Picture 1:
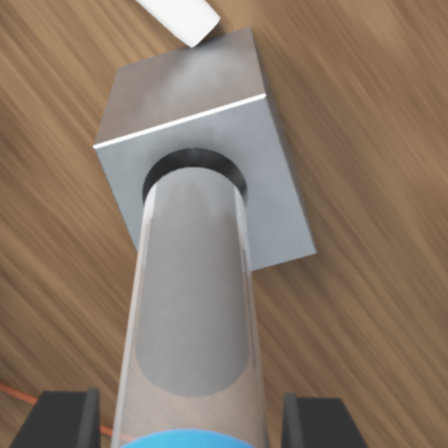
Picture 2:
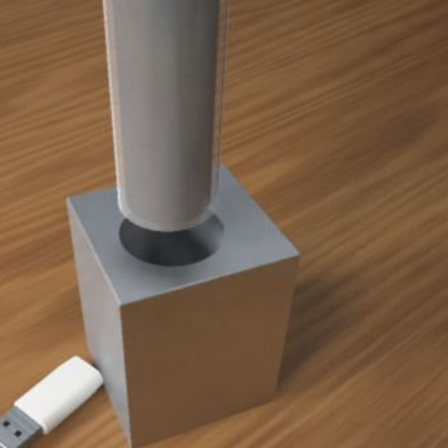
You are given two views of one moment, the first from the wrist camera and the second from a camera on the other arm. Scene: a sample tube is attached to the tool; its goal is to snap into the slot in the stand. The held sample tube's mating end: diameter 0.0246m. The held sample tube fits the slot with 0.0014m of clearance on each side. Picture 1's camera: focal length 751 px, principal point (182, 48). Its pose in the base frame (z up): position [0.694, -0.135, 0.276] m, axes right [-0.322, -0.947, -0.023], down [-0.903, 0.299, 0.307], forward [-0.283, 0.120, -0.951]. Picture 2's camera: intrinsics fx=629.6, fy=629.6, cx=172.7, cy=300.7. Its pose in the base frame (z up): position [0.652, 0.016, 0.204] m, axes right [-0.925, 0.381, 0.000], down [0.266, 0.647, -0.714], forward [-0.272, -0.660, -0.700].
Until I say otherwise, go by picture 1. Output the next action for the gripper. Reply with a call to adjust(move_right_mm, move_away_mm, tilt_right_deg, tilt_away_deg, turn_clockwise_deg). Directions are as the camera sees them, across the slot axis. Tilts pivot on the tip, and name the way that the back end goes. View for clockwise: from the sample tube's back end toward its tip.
adjust(0.1, 0.9, 0, 0, 0)
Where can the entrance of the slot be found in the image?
(195, 195)
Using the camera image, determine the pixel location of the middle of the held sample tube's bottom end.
(194, 210)
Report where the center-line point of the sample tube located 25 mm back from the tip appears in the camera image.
(193, 269)
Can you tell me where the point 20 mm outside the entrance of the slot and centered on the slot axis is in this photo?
(194, 238)
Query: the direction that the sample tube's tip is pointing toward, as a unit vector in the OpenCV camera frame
[0.02, -0.30, 0.95]
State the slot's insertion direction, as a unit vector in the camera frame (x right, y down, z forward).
[0.02, -0.31, 0.95]
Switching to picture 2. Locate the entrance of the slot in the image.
(171, 231)
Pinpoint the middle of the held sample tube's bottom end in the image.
(168, 203)
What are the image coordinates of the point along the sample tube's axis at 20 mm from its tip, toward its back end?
(167, 131)
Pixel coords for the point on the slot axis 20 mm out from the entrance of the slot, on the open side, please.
(171, 164)
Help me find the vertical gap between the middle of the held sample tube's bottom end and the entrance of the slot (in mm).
9
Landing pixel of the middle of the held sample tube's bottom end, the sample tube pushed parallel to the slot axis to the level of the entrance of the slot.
(168, 231)
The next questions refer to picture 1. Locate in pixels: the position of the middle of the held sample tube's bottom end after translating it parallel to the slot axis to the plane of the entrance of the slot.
(194, 192)
